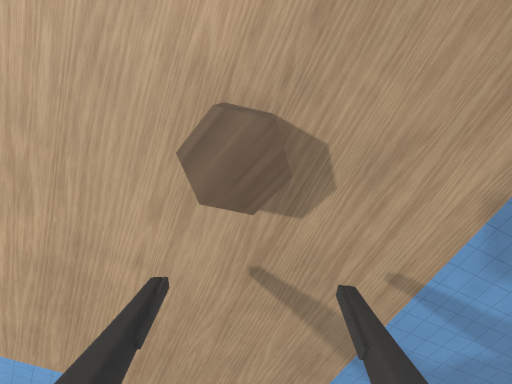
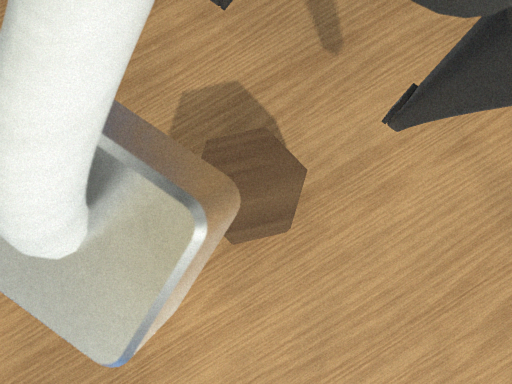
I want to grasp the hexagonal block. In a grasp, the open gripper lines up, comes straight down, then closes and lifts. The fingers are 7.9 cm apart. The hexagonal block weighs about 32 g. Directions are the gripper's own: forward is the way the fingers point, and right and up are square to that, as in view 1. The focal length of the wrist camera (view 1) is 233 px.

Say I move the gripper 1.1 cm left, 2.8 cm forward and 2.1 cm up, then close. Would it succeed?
No

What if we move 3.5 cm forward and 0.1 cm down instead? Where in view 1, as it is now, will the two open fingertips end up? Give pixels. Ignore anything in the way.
(190, 240) and (319, 246)

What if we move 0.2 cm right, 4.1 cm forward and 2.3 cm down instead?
(198, 263) and (315, 268)

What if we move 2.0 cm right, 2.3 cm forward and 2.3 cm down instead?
(220, 283) and (352, 289)

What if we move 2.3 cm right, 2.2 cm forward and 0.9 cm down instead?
(225, 267) and (362, 273)
